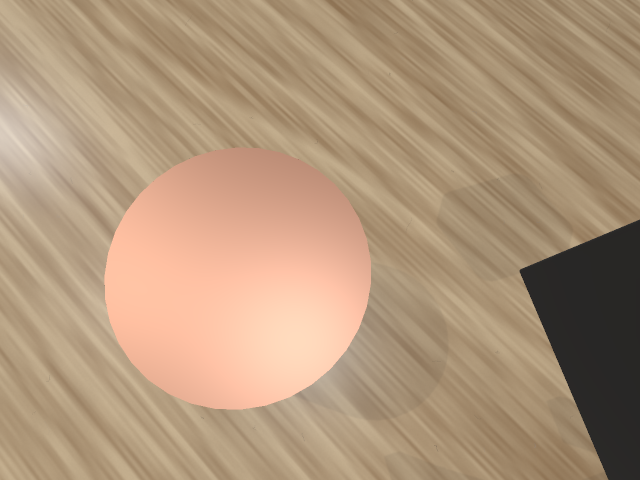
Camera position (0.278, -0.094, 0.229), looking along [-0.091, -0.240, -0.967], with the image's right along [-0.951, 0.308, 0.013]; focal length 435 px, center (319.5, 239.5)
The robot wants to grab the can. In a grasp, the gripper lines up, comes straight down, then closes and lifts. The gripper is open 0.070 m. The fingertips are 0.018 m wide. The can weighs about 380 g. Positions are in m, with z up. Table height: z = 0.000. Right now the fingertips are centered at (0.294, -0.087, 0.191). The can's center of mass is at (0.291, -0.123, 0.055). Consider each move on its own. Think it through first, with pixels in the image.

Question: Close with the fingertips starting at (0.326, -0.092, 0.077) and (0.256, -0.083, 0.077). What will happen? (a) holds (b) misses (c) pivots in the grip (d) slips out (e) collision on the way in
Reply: Open fingertips: (179, 408) and (386, 367)
Their height above the table: 0.077 m
Way in: clear.
The fingers overlap it by 0.033 m from their tips.
They meet a corner or a slope.
That's too steep for friction to hold.
Answer: d

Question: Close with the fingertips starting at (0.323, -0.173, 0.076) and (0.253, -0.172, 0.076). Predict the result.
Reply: Open fingertips: (136, 185) and (314, 137)
Their height above the table: 0.076 m
Way in: clear.
Between the pads: nothing. They close 0.004 m to the side of it.
Answer: The fingers miss it, and close on air.
